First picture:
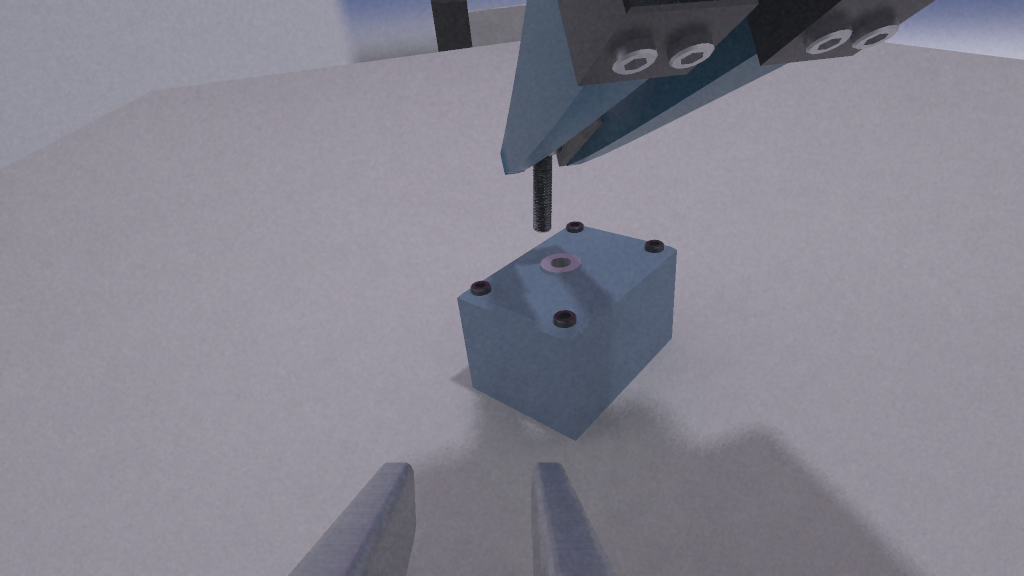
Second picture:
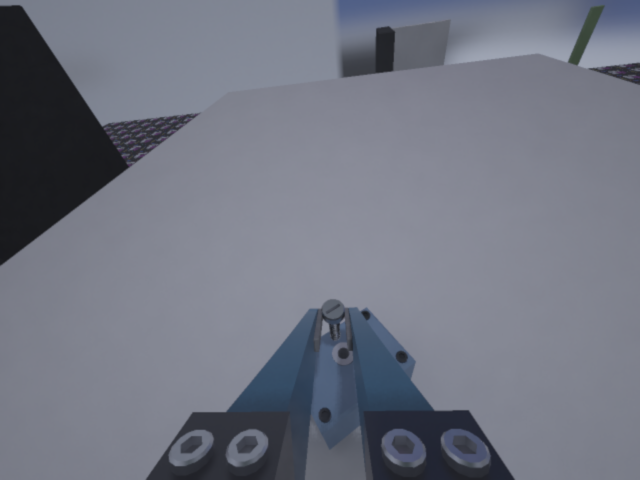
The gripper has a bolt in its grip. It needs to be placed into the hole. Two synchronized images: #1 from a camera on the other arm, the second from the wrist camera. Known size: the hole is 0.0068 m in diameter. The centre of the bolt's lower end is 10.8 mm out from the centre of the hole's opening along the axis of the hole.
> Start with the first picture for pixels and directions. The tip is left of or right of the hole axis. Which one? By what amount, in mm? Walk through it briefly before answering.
Tip at (542, 228), hole at (560, 262)
Gap along the axis ≈ 10.8 mm
Pushed straight in, it lands at (544, 258)
Its miss has a component of 15.8 px left
Scale that way ≈ 3.07 px/mm
Offset = 15.8 / 3.07 = 5.1 mm
=> left, 5.1 mm
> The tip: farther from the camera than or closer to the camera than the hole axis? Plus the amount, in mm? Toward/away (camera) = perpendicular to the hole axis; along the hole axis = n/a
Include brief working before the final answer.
The first picture: tip at (542, 228), hole at (560, 262)
The second picture: tip at (335, 335), hole at (343, 353)
Let g be the gap along the axis, d the offset away from the first picture's camera, and s the offset to the right in the first picture
s ≈ -5.1 mm
In the first picture it looks 11.2 mm out along the axis: 0.88 g + 0.47 d + 0.01 s = 11.2
In the second picture it looks 9.4 mm out along the axis: 0.41 g + 0.83 d - 0.38 s = 9.4
Solving: g = 10.8 mm, d = 3.6 mm
=> farther, 3.6 mm
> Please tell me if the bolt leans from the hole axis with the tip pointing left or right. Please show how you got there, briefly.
Tip at (542, 228)
20 mm back along its center line: (542, 169)
If it were straight, that would be at (537, 168)
The difference has a component of 4.9 px right
At about 3.33 px/mm, that's 4.9 / 3.33 = 1.5 mm
Its tail end leans asin(1.5 / 20) = 4° that way, so its tip points left
=> left
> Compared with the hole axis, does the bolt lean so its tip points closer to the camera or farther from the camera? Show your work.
If it were straight, the bolt would be seen about 65° from end-on
It's seen about 62° from end-on
Its tail end leans 65 - 62 = 3° closer to the camera, so its tip points farther from the camera
=> farther
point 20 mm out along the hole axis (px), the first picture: (557, 204)
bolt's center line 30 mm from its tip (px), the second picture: (333, 309)
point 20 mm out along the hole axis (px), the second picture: (340, 336)
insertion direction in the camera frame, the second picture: [0.13, 0.73, 0.67]
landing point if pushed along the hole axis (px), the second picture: (336, 344)
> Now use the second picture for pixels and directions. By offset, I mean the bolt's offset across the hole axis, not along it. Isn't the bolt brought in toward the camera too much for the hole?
No
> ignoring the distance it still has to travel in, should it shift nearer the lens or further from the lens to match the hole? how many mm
nearer the lens, 5.5 mm
